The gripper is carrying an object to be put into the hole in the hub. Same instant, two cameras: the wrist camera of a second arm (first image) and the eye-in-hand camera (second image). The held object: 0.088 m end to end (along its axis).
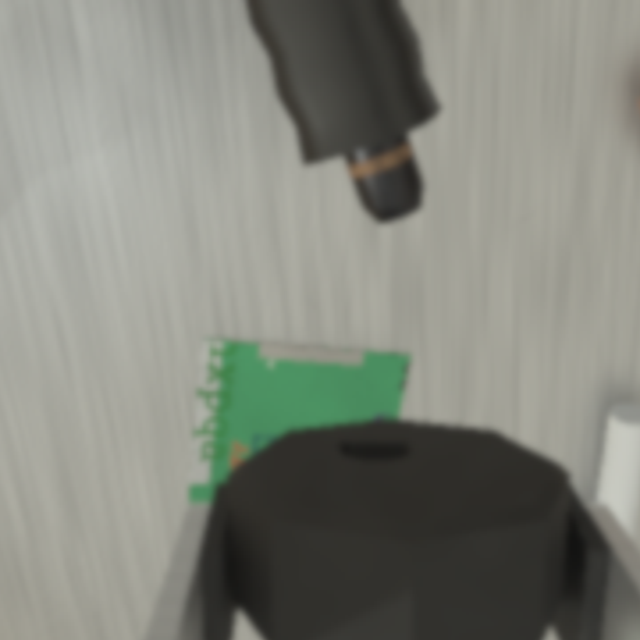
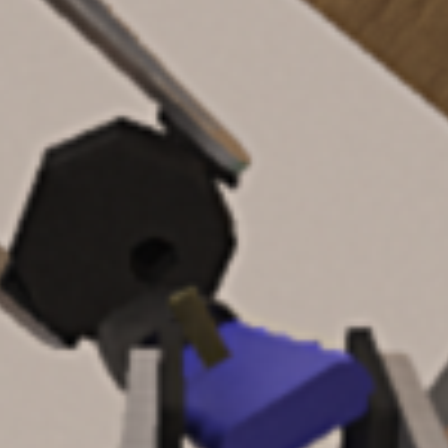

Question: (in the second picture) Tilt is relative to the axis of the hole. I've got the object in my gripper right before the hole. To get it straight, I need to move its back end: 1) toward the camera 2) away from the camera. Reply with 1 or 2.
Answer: 2

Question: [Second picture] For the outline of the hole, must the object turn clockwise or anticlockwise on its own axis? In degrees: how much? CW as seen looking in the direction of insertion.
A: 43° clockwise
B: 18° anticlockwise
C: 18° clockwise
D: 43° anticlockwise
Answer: B

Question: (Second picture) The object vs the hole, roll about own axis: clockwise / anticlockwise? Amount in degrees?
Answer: Clockwise, 18°

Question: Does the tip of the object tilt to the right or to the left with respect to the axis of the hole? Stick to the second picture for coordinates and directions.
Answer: Left

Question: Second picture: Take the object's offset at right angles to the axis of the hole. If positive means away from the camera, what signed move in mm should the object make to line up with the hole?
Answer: -2 mm
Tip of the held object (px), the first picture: [399, 214]
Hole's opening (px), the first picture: [375, 448]
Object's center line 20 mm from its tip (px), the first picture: [337, 35]
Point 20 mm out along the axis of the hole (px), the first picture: [378, 277]
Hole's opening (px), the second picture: [154, 262]
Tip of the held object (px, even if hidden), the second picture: [144, 338]
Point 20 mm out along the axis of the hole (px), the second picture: [152, 307]
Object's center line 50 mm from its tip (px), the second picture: [210, 372]
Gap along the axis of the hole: 27 mm
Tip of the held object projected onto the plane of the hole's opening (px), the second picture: [148, 273]
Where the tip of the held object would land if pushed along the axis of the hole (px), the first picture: [394, 446]

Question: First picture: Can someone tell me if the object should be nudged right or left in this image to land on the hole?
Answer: It should be nudged left.
